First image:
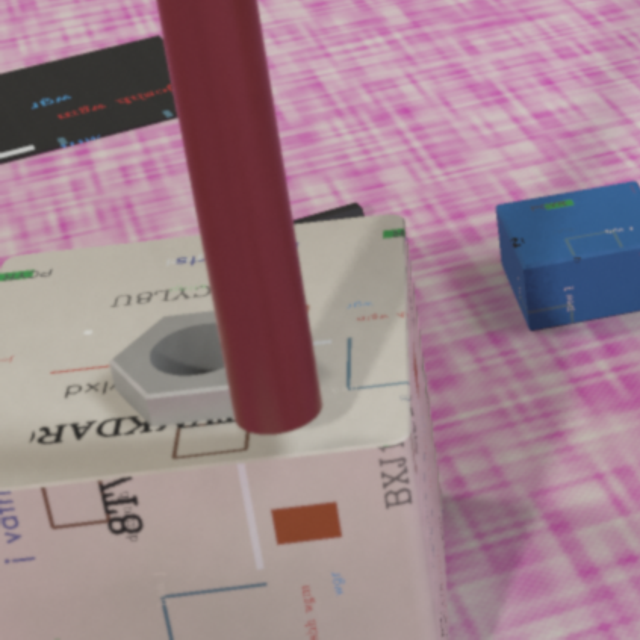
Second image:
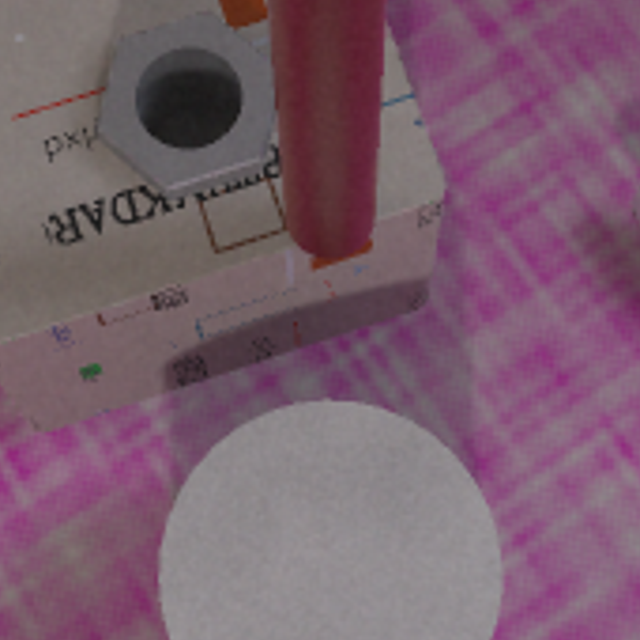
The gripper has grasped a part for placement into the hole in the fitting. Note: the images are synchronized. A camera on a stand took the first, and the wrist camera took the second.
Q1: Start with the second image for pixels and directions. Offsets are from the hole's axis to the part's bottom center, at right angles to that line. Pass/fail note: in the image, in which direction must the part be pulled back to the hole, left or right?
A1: Left
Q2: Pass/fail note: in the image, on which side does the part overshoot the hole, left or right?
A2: Right
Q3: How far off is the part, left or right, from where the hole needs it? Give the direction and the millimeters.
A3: 14.8 mm right
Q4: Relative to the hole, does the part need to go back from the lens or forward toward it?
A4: Back from the lens, 16.7 mm.
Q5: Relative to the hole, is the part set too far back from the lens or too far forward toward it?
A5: Too far forward toward the lens, 16.7 mm.
